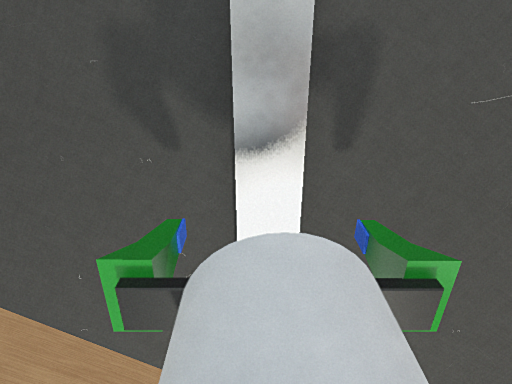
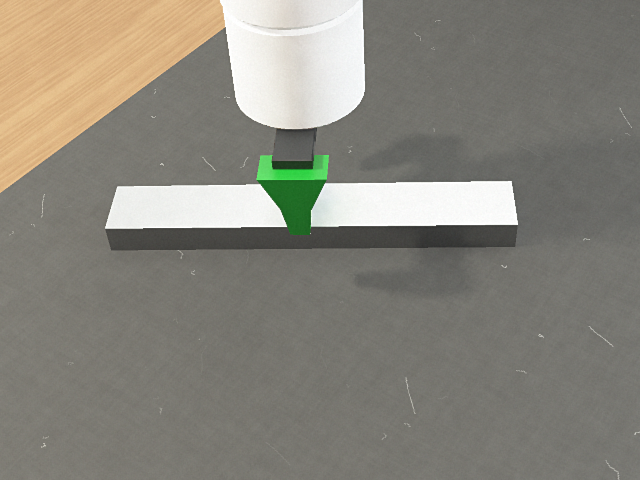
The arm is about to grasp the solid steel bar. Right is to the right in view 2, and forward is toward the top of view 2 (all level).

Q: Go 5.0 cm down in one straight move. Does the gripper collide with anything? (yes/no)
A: yes
